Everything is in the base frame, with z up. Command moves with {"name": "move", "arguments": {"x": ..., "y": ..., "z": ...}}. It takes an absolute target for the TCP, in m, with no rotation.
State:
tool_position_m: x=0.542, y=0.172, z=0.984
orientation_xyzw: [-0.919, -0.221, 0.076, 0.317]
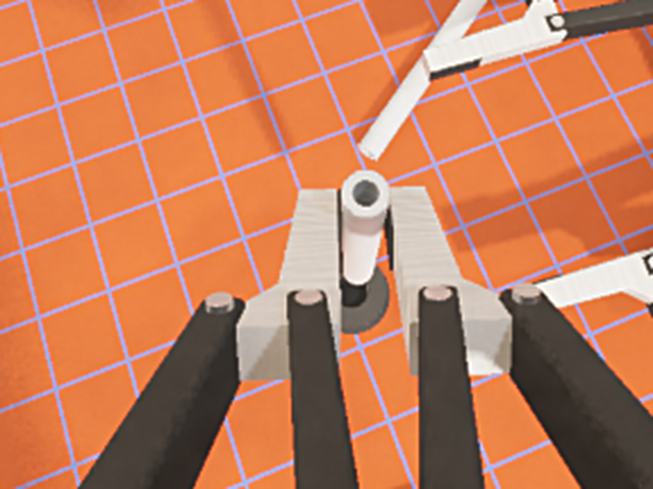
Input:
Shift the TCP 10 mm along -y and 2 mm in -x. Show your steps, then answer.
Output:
Now at x=0.542, y=0.172, z=0.984
Move by x=-0.002, y=-0.010, z=0.000
x: 0.542 - 0.002 = 0.540
y: 0.172 - 0.010 = 0.162
z: 0.984 + 0.000 = 0.984
=> {"name": "move", "arguments": {"x": 0.540, "y": 0.162, "z": 0.984}}
